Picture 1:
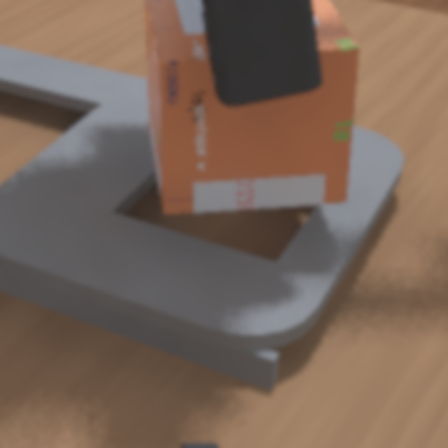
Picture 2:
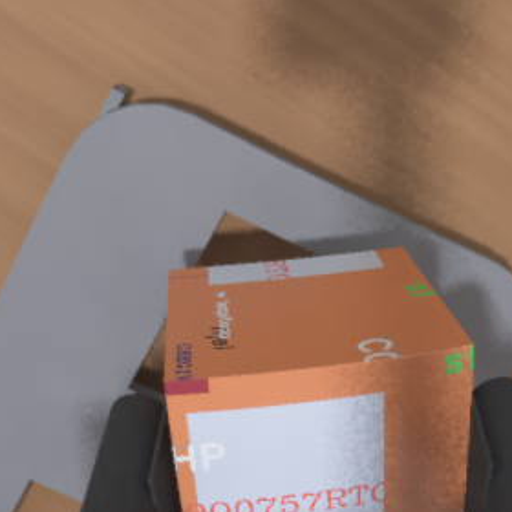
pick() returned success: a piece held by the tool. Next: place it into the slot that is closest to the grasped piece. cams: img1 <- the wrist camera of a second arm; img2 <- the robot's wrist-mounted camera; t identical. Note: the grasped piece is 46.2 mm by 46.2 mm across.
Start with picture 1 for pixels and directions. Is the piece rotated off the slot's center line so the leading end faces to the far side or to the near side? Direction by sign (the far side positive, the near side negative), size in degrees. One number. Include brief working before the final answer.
If it were straight, the piece would be seen about 60° from end-on
It's seen about 59° from end-on
Its rear end leans 60 - 59 = 1° to the near side, so its leading end points to the far side
Answer: +1
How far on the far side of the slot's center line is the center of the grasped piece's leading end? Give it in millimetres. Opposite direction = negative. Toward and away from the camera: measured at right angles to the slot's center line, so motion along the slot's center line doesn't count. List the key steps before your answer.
Picture 1: leading end at (240, 162), slot at (226, 195)
Picture 2: leading end at (293, 360), slot at (272, 347)
Let g be the gap along the axis, d the offset away from picture 1's camera, and s the offset to the right in picture 1
s ≈ 3.1 mm
In picture 1 it looks 9.1 mm out along the axis: 0.85 g + 0.52 d = 9.1
In picture 2 it looks 3.7 mm across the axis (right is positive): -0.95 d + 0.3 s = 3.7
Solving: g = 12.5 mm, d = -2.9 mm
Answer: -2.9
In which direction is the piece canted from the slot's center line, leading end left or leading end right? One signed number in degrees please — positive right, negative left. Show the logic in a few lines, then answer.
Leading end at (240, 162)
10 mm back along its center line: (240, 131)
If it were straight, that would be at (242, 130)
The difference has a component of 1.8 px left
At about 3.78 px/mm, that's 1.8 / 3.78 = 0.5 mm
Its rear end leans asin(0.5 / 10) = 3° that way, so its leading end points right
Answer: +3
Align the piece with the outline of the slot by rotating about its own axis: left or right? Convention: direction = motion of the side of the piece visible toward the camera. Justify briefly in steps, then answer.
Across its leading end, its midline runs from (155, 168) to (324, 157)
Matched to the slot, that would run from (164, 145) to (322, 181)
So it's rolled about 32° right
Answer: left
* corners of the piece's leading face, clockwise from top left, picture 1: (148, 128), (306, 117), (346, 203), (163, 215)
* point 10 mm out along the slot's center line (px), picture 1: (228, 164)
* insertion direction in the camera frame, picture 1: [0.02, 0.87, 0.49]
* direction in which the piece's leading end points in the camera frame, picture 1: [0.07, 0.86, 0.50]
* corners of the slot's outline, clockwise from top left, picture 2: (225, 210), (417, 299), (313, 464), (127, 388)
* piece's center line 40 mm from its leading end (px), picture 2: (324, 476)
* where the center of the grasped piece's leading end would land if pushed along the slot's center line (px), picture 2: (286, 336)
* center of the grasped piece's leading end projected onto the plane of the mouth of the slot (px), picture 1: (237, 201)
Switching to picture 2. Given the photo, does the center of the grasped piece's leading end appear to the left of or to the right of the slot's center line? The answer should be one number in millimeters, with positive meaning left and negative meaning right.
-3.7
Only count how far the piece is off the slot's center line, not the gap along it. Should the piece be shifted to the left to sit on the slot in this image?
Yes
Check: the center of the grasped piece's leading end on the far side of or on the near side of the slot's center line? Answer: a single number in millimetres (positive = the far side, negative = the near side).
-2.0
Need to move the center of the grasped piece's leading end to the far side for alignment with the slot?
yes
